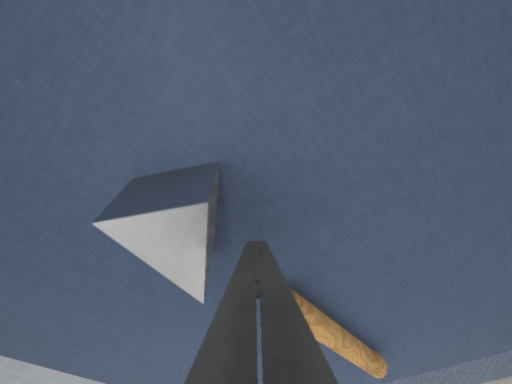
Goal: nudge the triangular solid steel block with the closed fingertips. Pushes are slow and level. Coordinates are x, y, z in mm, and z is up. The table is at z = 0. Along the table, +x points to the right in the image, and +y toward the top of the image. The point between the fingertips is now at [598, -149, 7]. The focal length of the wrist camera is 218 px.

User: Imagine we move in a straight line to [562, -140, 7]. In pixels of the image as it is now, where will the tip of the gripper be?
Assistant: [196, 232]

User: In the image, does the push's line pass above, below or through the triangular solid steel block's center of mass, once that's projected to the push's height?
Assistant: Below it

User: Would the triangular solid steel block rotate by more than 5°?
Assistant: Yes
